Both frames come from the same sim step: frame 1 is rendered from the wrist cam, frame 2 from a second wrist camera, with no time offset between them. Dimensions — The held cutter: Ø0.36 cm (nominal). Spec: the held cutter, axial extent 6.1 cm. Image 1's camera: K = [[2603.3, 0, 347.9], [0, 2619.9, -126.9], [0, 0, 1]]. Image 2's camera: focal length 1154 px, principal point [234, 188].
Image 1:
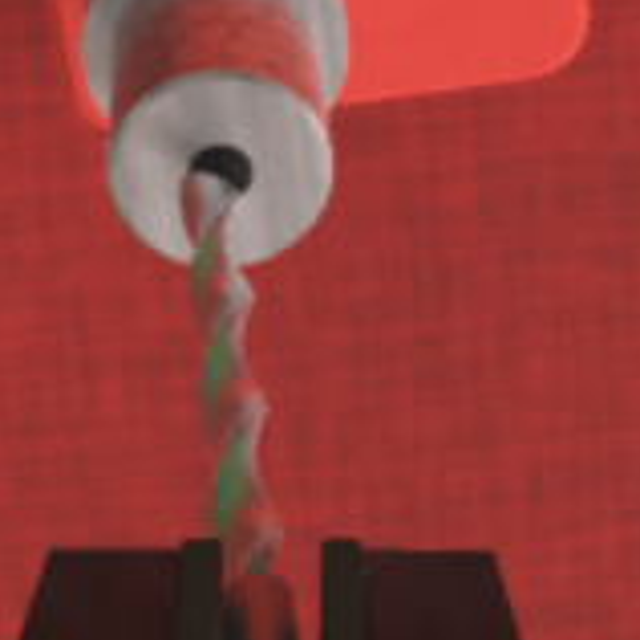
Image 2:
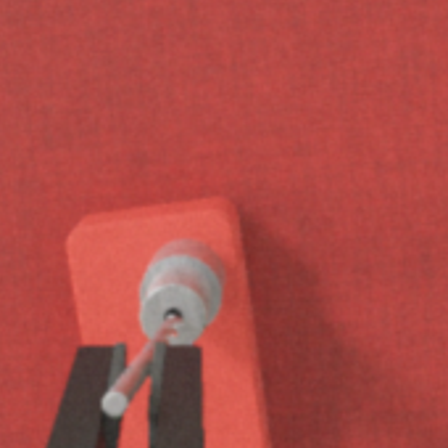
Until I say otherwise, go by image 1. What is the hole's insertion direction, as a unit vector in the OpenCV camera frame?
[-0.06, -0.39, 0.92]
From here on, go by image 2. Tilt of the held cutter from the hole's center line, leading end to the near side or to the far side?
Far side
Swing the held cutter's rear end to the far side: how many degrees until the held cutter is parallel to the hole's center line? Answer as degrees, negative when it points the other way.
4
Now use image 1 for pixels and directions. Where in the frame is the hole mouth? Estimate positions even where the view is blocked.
[220, 174]
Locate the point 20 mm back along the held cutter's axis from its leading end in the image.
[233, 411]
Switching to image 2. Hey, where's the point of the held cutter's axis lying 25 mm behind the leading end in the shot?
[155, 349]
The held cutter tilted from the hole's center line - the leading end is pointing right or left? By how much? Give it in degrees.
4 deg right
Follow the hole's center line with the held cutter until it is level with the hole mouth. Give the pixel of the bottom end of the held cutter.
[176, 318]
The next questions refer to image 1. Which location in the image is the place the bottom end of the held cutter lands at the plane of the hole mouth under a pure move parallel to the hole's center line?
[208, 171]
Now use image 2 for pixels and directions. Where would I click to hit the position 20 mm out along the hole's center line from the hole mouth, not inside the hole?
[162, 349]
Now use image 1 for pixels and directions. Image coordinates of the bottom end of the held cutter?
[208, 187]
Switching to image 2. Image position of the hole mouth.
[173, 317]
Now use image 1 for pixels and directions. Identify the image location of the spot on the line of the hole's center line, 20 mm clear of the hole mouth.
[227, 365]
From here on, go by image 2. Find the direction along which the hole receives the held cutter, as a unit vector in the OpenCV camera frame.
[0.04, -0.17, 0.98]
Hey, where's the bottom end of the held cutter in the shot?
[176, 320]
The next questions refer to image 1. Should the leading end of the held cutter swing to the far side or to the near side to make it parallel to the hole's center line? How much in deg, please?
5 deg to the far side
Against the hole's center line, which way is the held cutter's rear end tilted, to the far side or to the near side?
Far side
